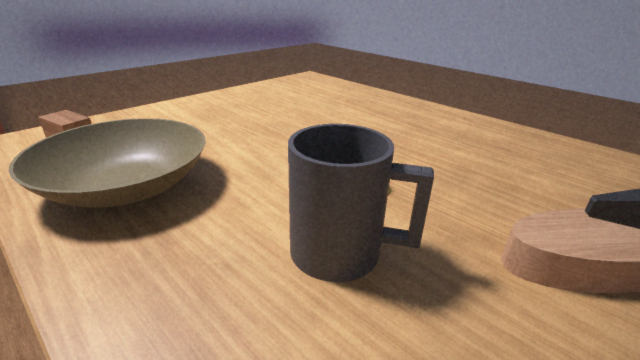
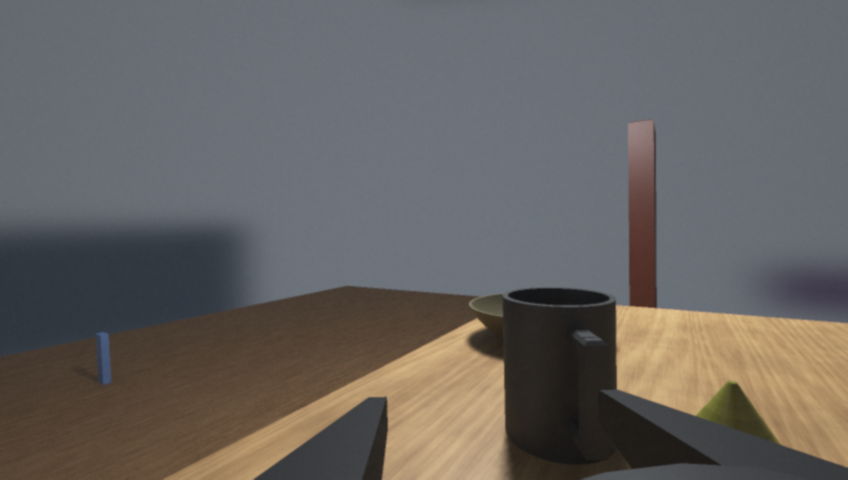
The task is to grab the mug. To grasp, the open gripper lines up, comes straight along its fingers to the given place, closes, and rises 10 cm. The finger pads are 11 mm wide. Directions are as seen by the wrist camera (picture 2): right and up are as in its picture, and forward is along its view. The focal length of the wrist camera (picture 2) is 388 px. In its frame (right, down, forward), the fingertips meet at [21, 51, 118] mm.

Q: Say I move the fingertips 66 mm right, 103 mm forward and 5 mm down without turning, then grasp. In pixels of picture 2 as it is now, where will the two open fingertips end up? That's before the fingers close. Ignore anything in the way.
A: [520, 340] and [632, 337]

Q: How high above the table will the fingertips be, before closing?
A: 75 mm

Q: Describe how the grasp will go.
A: It's held firmly, and lifts cleanly.

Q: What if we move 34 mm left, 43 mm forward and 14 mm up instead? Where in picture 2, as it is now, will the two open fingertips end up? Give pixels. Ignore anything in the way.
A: [314, 332] and [469, 327]

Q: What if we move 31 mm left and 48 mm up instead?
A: [285, 253] and [496, 247]
